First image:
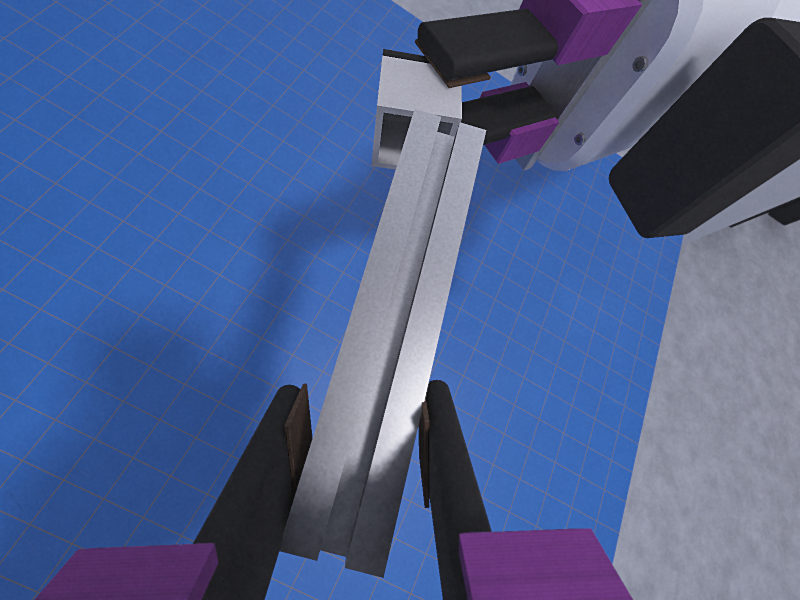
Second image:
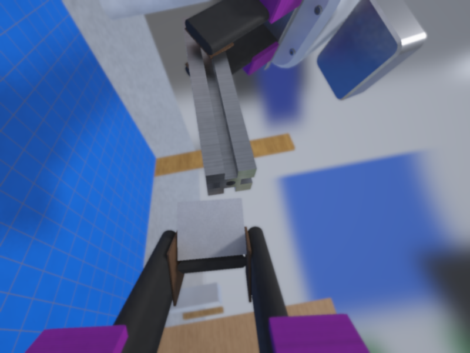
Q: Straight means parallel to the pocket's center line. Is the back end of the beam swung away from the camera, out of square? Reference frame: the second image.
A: Yes
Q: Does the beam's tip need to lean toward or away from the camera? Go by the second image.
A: It needs to lean away from the camera.
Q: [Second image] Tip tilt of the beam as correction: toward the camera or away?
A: As correction, the tip should be tilted 10° away from the camera.
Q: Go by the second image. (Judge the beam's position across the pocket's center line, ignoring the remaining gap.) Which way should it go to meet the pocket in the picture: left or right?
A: Left
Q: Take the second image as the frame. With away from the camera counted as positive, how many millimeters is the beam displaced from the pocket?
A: -7.4 mm
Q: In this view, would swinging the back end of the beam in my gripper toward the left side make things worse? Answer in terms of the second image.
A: Yes
